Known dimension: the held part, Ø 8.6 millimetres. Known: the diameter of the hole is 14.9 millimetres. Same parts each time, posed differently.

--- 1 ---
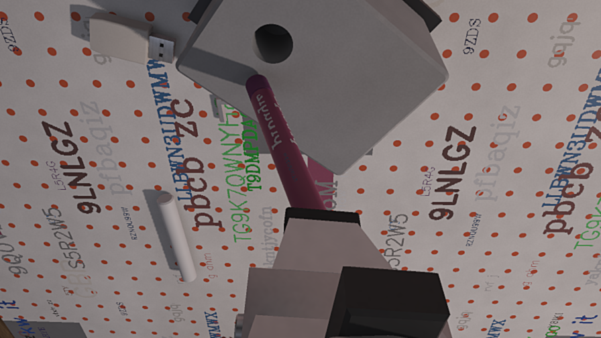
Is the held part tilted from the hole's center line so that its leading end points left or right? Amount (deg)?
Left, 19°
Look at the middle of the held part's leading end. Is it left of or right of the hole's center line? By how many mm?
Left, 2.5 mm
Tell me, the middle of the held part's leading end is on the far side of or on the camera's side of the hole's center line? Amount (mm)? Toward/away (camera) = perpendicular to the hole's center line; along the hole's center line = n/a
Far side, 15.1 mm
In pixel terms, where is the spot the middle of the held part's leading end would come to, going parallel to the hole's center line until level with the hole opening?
[257, 79]
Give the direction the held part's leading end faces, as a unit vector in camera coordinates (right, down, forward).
[-0.28, -0.64, 0.72]

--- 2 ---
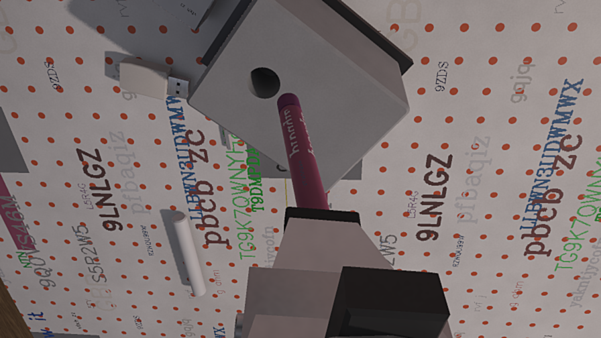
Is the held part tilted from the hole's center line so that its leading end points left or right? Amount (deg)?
Left, 12°
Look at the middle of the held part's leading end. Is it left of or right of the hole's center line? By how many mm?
Right, 11.7 mm
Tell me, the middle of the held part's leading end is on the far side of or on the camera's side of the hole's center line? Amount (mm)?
Camera's side, 8.1 mm
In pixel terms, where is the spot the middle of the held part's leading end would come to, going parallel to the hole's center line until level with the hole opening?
[294, 75]
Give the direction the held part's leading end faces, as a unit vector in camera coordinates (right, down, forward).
[-0.13, -0.57, 0.81]

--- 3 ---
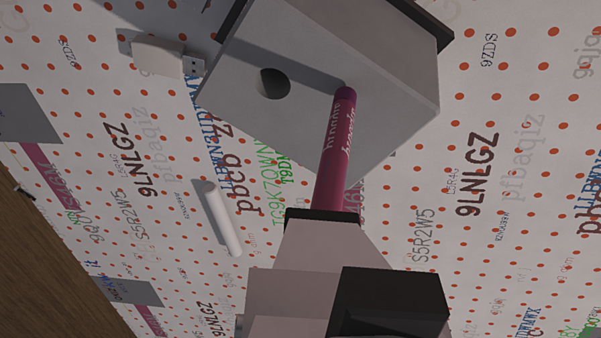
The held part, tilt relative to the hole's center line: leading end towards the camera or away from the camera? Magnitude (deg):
Away, 8°
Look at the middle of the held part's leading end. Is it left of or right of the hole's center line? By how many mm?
Right, 28.5 mm
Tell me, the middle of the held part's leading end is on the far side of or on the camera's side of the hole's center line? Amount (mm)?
Camera's side, 6.6 mm
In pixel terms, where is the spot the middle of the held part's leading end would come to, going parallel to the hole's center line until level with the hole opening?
[346, 90]
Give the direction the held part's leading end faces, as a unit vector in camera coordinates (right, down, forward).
[0.16, -0.60, 0.79]

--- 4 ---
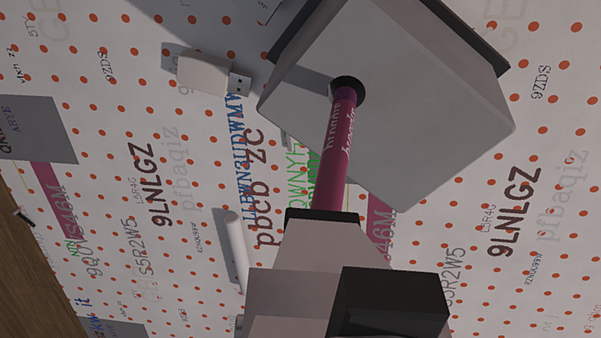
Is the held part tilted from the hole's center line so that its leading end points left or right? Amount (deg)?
0°
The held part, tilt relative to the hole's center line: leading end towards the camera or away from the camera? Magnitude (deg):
0°
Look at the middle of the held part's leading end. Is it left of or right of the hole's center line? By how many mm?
0.0 mm
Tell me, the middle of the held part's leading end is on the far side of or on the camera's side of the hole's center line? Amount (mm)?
0.0 mm
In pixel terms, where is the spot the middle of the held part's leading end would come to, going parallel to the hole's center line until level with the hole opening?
[346, 93]
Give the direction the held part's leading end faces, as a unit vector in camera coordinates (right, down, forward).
[0.16, -0.60, 0.79]

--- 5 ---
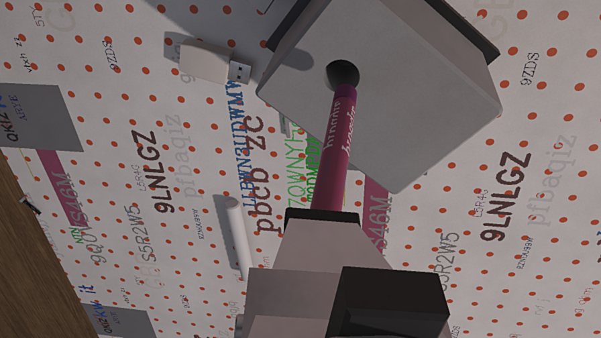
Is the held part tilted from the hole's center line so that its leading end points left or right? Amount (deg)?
0°
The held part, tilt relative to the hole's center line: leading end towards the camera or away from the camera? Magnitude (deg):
0°
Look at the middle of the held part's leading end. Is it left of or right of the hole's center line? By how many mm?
Right, 3.0 mm
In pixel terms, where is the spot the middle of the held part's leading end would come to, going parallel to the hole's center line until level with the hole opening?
[348, 77]
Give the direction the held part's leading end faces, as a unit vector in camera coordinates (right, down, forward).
[0.16, -0.61, 0.78]

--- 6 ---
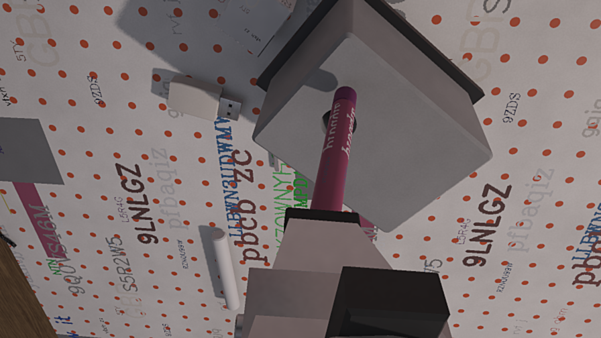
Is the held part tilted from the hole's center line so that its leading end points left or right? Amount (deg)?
Right, 4°
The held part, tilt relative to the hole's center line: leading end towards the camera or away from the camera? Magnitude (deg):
Towards, 1°
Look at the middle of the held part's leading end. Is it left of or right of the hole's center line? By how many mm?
Right, 2.2 mm
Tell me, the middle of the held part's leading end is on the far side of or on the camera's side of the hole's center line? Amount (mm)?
Camera's side, 16.0 mm
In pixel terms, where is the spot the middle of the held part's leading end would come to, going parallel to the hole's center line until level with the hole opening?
[346, 89]
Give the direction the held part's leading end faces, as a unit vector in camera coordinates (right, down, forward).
[0.16, -0.60, 0.79]

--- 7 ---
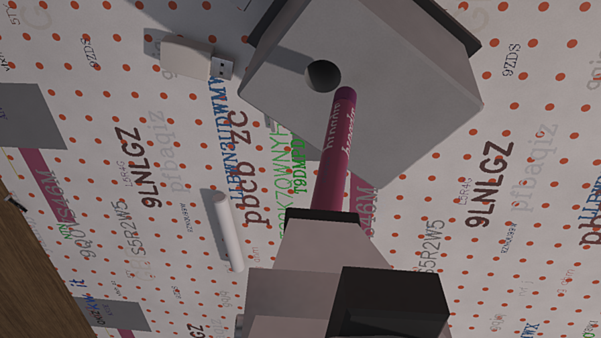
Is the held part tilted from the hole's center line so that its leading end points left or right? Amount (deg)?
Right, 2°
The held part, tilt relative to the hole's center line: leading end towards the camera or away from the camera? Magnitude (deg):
Away, 3°
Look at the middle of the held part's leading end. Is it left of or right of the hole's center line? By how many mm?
Right, 9.9 mm
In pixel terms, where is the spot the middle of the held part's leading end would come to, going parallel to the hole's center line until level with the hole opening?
[347, 79]
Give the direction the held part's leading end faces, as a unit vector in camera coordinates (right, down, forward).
[0.16, -0.60, 0.79]
